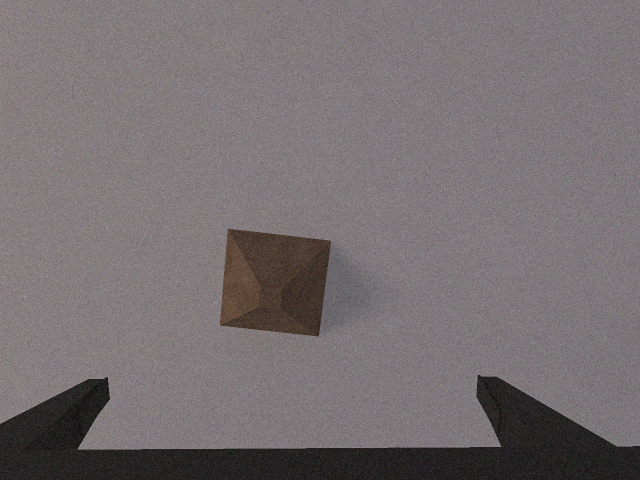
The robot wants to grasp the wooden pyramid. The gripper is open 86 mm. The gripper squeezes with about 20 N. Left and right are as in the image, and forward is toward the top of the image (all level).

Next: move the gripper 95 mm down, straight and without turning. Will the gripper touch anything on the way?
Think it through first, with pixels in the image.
Path of the gripper's tip: (292, 386) to (304, 271)
Height above the table: 72 mm to -23 mm
After 73 mm, a finger hits the table at (421, 281).
Answer: Yes.
